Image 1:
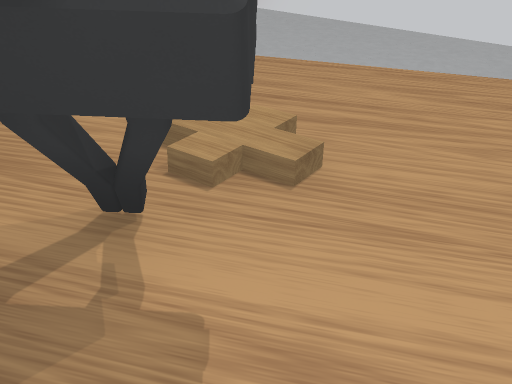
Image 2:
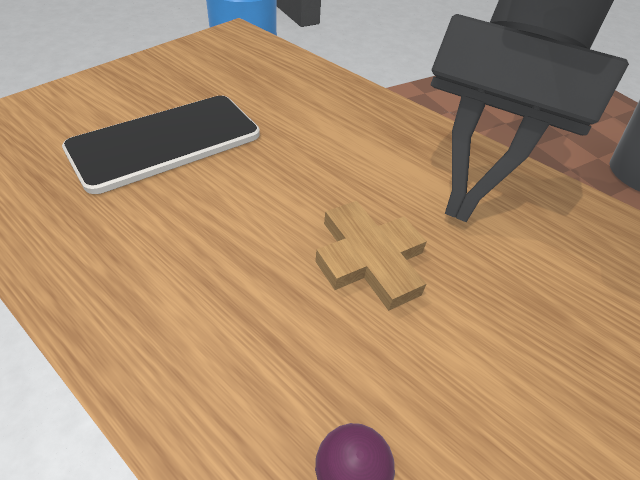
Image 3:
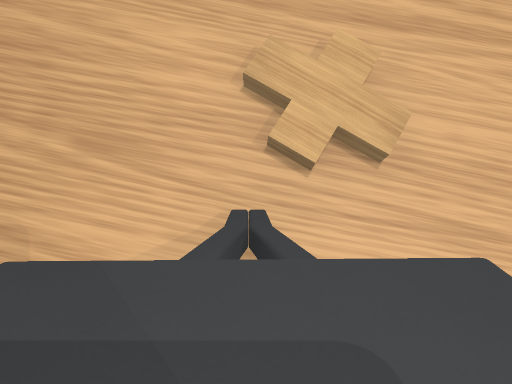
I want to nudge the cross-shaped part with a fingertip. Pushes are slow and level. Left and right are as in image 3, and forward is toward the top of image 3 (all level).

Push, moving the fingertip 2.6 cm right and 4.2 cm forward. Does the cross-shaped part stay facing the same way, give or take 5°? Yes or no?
Yes
